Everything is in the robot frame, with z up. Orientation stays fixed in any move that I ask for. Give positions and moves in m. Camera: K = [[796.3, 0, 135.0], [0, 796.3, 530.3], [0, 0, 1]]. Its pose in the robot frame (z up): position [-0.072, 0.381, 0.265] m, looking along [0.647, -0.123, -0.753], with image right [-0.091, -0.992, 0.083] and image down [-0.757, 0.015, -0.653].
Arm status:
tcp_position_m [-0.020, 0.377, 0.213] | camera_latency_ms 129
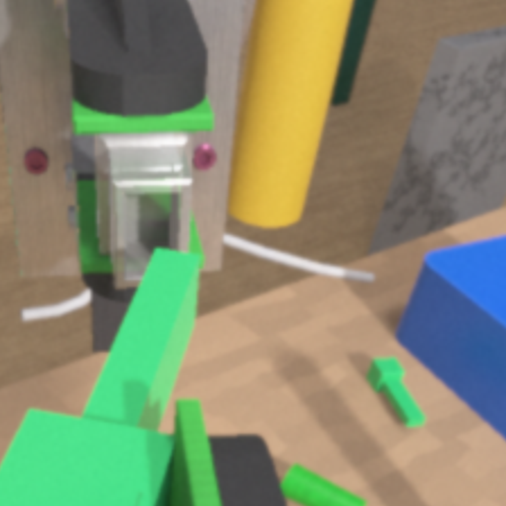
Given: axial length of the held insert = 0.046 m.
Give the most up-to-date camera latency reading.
129 ms
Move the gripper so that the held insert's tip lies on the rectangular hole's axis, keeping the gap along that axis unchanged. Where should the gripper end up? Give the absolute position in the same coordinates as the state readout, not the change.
[-0.020, 0.379, 0.215]
